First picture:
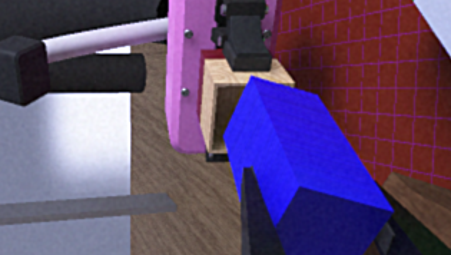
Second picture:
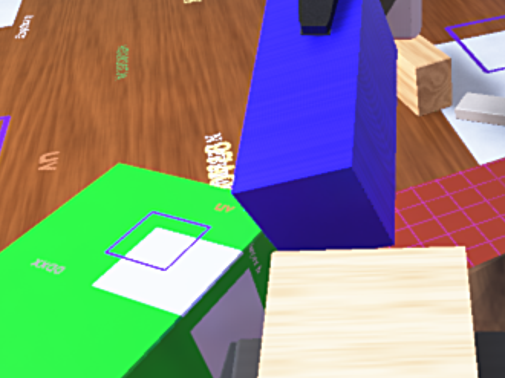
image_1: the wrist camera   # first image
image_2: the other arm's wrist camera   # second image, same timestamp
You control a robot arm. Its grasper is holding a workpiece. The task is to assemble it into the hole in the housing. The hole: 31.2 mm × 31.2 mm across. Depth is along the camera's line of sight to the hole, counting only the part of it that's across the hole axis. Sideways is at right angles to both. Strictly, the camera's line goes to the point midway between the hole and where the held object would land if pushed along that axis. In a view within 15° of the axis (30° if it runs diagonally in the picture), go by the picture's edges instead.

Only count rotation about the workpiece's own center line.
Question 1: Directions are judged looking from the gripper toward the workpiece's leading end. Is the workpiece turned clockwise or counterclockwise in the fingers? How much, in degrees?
clockwise, 17 deg

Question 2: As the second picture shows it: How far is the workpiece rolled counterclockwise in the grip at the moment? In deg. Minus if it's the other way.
+17
